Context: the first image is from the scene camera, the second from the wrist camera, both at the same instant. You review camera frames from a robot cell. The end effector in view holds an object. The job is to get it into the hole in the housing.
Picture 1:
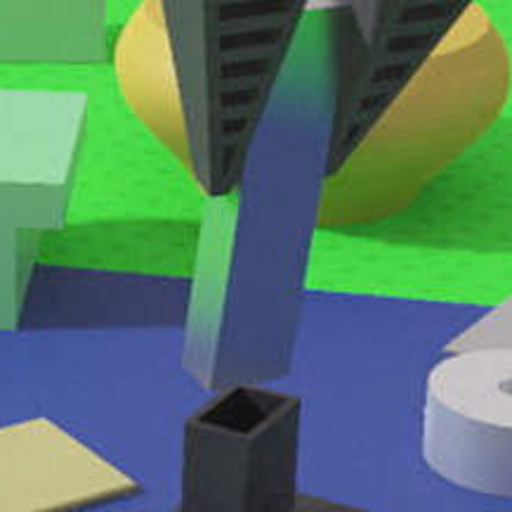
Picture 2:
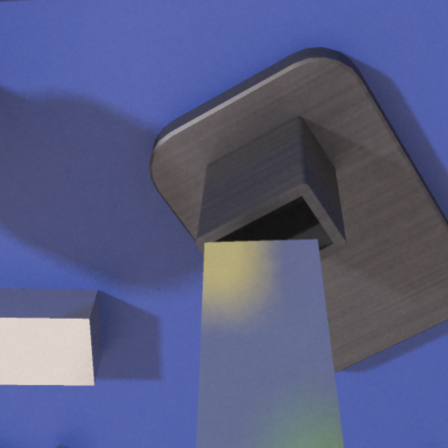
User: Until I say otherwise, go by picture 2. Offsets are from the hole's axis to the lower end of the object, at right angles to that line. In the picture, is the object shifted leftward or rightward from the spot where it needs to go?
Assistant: It's shifted leftward.

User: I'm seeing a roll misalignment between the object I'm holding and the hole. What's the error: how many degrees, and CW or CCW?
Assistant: 30° CW

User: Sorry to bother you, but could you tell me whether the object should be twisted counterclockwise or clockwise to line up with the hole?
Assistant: Counterclockwise

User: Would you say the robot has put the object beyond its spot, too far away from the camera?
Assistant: No

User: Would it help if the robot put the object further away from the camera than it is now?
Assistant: Yes

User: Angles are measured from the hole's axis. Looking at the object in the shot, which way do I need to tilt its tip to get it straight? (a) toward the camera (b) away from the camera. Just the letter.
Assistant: b

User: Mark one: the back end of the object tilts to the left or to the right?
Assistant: right
